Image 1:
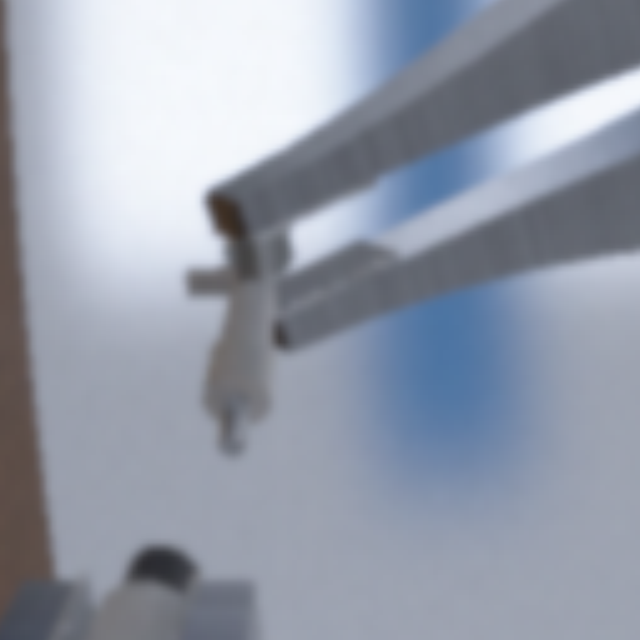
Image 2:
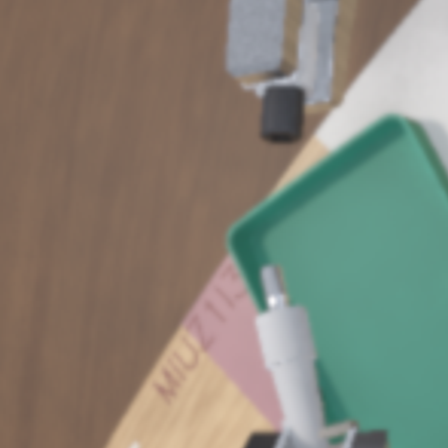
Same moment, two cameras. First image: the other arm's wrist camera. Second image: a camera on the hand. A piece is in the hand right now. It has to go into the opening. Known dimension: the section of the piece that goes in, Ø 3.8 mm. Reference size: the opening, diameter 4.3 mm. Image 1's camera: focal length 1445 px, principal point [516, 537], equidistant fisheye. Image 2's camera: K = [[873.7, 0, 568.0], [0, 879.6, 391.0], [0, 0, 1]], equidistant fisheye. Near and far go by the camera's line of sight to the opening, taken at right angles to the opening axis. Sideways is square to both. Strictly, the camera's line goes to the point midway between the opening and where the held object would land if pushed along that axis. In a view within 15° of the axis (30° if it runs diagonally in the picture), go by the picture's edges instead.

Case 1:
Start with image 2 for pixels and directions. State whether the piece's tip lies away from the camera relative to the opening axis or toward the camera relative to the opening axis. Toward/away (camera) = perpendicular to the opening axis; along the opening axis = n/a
toward
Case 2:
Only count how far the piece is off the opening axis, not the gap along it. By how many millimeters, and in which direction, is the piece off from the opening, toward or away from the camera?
3.8 mm toward the camera
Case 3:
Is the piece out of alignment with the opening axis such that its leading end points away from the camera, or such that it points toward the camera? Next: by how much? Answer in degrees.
away, 5°
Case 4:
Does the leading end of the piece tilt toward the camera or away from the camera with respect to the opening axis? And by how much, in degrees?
away, 5°
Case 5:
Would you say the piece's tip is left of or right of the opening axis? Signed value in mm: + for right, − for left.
-0.7
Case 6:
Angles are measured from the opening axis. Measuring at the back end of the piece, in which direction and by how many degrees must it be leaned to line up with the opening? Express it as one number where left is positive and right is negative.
+14°
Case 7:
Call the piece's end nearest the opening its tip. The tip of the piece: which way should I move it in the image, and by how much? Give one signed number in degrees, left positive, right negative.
-14°
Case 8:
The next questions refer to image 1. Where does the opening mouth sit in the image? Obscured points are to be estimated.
[165, 573]
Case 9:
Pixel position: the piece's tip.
[231, 447]
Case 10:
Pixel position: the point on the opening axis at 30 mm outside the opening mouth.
[210, 444]
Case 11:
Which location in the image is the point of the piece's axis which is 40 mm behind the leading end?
[256, 264]
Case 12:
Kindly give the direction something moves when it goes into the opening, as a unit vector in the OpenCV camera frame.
[0.00, 0.56, -0.83]
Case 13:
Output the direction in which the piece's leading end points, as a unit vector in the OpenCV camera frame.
[0.05, 0.74, -0.67]
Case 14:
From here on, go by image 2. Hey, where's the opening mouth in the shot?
[281, 138]
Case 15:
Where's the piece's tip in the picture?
[270, 268]
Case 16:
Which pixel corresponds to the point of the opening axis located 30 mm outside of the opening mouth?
[273, 289]
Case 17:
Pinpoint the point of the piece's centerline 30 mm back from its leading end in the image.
[306, 425]
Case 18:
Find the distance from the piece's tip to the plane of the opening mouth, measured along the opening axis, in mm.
26.8 mm
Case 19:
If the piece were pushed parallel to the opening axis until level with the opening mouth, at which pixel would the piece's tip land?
[278, 131]
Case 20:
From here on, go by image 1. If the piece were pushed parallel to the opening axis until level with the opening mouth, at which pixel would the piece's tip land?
[193, 563]
